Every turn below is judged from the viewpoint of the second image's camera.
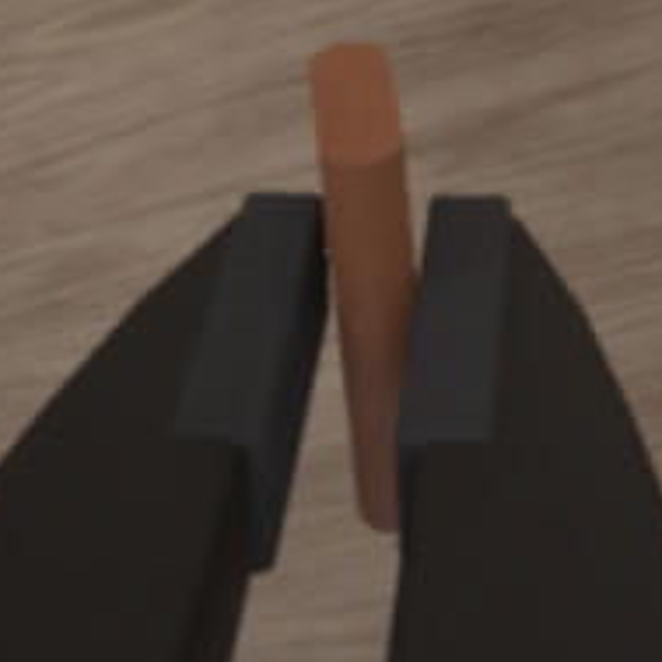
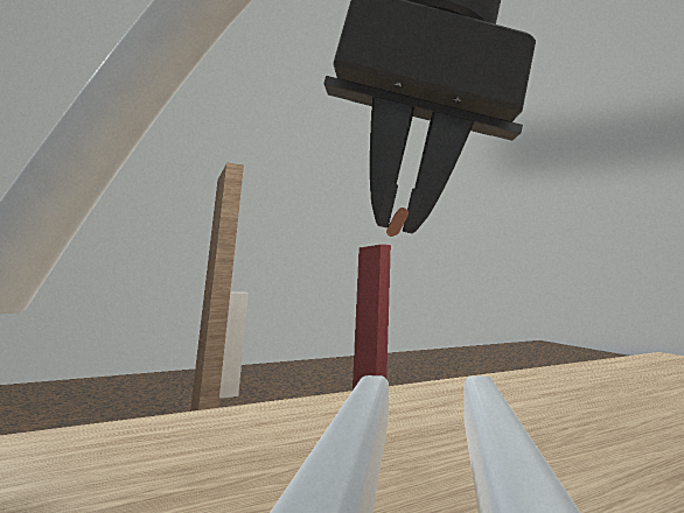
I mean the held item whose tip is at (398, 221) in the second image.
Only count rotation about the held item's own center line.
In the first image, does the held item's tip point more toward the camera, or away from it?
away
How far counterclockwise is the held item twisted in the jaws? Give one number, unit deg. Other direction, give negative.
-13
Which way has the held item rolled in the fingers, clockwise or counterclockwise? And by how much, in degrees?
clockwise, 13°
